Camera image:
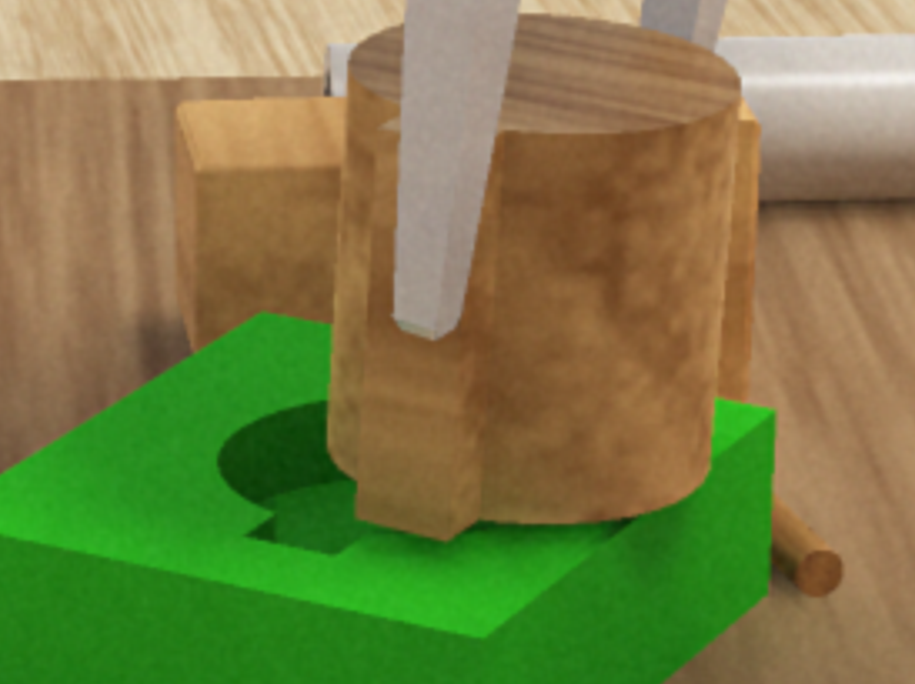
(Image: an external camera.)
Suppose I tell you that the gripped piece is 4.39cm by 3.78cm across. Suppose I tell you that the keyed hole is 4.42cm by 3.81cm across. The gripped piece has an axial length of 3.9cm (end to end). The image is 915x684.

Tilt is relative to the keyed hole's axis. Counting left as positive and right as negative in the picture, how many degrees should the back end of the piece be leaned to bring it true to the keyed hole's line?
2°

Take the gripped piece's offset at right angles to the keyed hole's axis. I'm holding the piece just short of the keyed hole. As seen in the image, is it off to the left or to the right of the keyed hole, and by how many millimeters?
To the right, 11 mm

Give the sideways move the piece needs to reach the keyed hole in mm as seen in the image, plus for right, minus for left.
-11 mm

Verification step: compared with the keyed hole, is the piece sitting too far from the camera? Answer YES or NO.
NO

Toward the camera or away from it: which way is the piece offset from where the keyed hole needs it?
Toward
